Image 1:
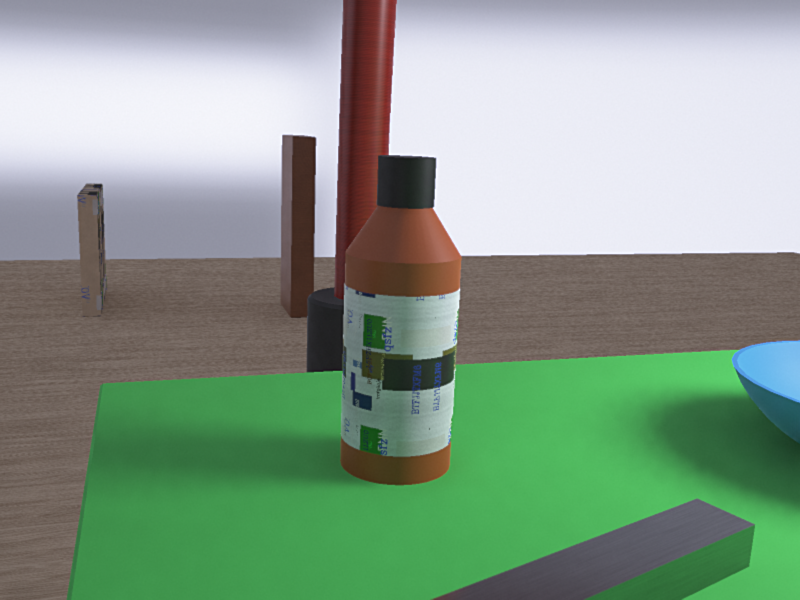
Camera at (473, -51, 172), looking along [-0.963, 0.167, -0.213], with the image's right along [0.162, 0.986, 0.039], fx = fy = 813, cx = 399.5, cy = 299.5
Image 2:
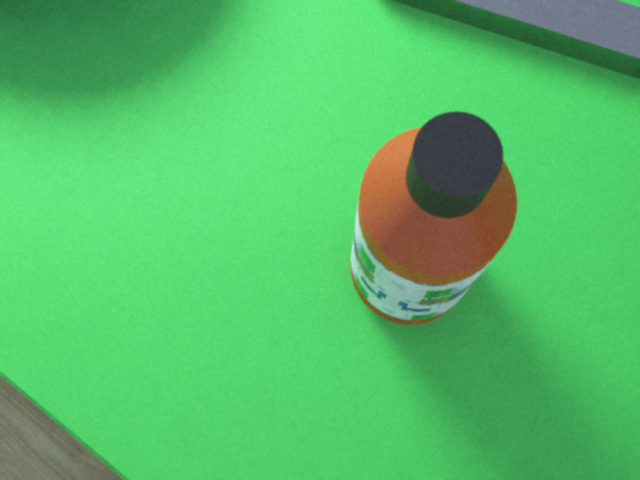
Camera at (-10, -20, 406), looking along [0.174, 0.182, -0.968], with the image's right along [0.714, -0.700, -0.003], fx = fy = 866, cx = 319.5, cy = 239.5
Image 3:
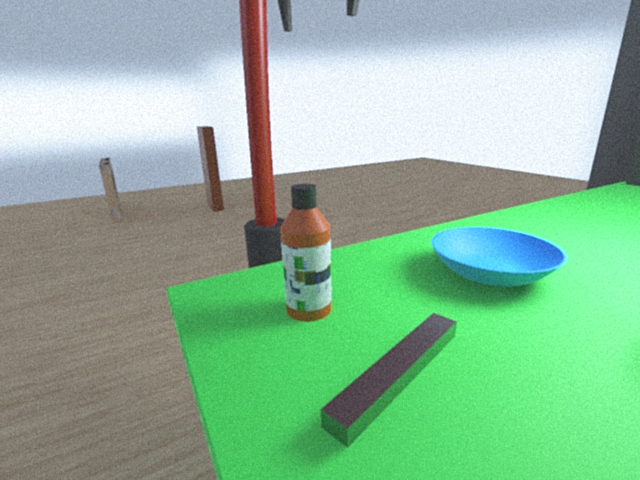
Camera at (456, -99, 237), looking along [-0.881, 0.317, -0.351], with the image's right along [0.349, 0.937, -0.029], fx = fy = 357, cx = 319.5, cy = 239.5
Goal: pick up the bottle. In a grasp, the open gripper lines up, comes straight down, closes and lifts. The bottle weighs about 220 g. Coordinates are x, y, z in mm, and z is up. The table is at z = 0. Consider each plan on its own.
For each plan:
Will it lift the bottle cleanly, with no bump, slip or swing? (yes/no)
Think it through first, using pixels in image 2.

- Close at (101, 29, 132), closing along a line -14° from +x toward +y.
Open fingertips: (354, 180) and (549, 69)
Their height above the table: 132 mm
Way in: clear.
The fingers overlap it by 24 mm from their tips.
They only catch its edge, so the first finger pushes it aside.
Answer: no

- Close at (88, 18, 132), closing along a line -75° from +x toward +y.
Open fingertips: (350, 115) and (558, 228)
Their height above the table: 132 mm
Way in: clear.
The fingers overlap it by 24 mm from their tips.
Width at the pads: 27 mm
Once gripped, the pads press on it about 5° from head-on.
Weight: about 220 g
Center of mass: (424, 231), 3 mm horizontally from the middle of where it's gripped
The pads can hold that.
Answer: yes

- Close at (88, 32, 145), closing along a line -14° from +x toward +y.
Open fingertips: (322, 187) and (529, 70)
Their height above the table: 145 mm
Way in: clear.
The fingers overlap it by 11 mm from their tips.
They meet a corner or a slope.
That's too steep for friction to hold.
Answer: no

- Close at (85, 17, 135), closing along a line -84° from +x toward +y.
Open fingertips: (356, 105) and (547, 249)
Their height above the table: 135 mm
Way in: clear.
The fingers overlap it by 21 mm from their tips.
Width at the pads: 27 mm
Once gripped, the pads press on it head-on.
Weight: about 220 g
Center of mass: (424, 231), 1 mm horizontally from the middle of where it's gripped
The pads can hold that.
Answer: yes

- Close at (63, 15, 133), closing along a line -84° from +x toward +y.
Open fingertips: (313, 156) and (503, 303)
Their height above the table: 133 mm
Way in: clear.
Between the pads: nothing. They close 5 mm to the side of it.
Answer: no

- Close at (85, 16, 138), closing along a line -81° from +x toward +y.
Open fingertips: (354, 106) and (554, 243)
Their height above the table: 138 mm
Way in: clear.
The fingers overlap it by 18 mm from their tips.
Width at the pads: 27 mm
Once gripped, the pads press on it head-on.
Weight: about 220 g
Center of mass: (424, 231), 0 mm horizontally from the middle of where it's gripped
The pads can hold that.
Answer: yes
